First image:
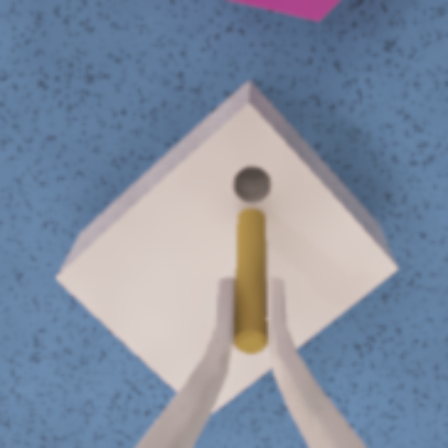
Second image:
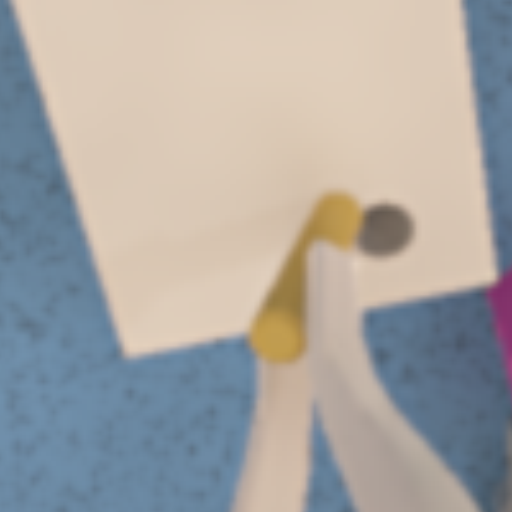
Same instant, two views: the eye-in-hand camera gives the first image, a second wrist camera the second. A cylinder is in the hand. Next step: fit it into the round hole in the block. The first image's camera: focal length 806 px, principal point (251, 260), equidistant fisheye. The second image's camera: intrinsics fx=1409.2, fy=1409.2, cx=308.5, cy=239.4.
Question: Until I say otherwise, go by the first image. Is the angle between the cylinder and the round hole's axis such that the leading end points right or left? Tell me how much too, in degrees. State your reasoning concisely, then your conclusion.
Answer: Leading end at (251, 216)
30 mm back along its center line: (251, 309)
If it were straight, that would be at (251, 267)
The difference has a component of 0.8 px left
At about 5.05 px/mm, that's 0.8 / 5.05 = 0.2 mm
Its rear end leans asin(0.2 / 30) = 0° that way
=> 0 degrees
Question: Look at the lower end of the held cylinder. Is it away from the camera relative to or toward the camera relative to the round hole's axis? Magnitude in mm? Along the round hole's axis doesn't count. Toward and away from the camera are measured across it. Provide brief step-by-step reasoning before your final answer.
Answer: The first image: leading end at (251, 216), round hole at (252, 184)
The second image: leading end at (338, 212), round hole at (383, 231)
Let g be the gap along the axis, d the offset away from the first image's camera, and s the offset to the right in the first image
s ≈ -0.2 mm
In the first image it looks 7.3 mm out along the axis: 0.29 g + 0.96 d = 7.3
In the second image it looks -4.0 mm out along the axis: 0.55 g - 0.6 d + 0.58 s = -4.0
Solving: g = 0.9 mm, d = 7.3 mm
=> away, 7.3 mm
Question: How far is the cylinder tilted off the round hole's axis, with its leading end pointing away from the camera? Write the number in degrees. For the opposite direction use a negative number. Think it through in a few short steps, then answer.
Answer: Leading end at (251, 216)
30 mm back along its center line: (251, 309)
If it were straight, that would be at (251, 267)
The difference has a component of 45.9 px away from the camera
At about 4.6 px/mm, that's 45.9 / 4.6 = 10.0 mm
Its rear end leans asin(10.0 / 30) = 19° that way, so its leading end points toward the camera
=> -19
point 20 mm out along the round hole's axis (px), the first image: (252, 213)
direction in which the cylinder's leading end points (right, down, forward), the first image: [0.00, -0.67, 0.75]
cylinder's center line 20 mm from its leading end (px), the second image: (310, 269)
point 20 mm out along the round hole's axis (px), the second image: (405, 316)
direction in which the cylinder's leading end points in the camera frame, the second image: [0.19, -0.37, 0.91]
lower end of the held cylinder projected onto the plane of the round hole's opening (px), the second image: (338, 208)
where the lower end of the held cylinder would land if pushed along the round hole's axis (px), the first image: (251, 215)
